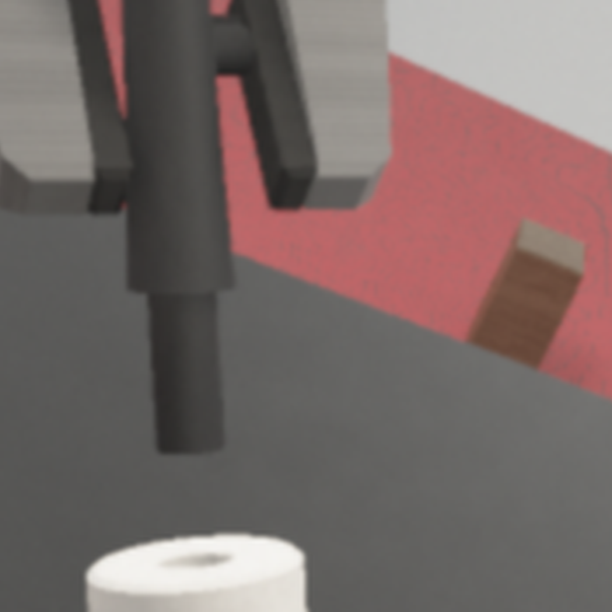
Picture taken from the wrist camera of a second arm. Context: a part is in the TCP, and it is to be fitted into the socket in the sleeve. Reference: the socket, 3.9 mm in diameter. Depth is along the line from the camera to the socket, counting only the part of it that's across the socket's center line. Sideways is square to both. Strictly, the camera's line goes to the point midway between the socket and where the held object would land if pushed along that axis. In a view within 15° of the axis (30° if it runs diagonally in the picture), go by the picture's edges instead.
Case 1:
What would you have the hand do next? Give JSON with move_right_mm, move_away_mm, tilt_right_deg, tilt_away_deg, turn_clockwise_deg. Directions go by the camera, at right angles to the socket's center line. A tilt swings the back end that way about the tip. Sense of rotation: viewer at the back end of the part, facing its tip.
{"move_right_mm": 0.0, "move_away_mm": 0.0, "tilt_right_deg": 0, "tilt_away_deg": 0, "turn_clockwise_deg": 0}
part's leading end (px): x=190, y=449
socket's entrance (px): x=197, y=559
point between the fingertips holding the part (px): x=204, y=195
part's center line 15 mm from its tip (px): x=177, y=196
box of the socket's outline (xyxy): [159, 551, 233, 568]
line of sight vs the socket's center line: 76°
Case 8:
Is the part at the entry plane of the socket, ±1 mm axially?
no
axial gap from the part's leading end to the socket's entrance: 7 mm
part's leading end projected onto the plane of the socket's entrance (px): x=197, y=559
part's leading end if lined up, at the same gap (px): x=190, y=449
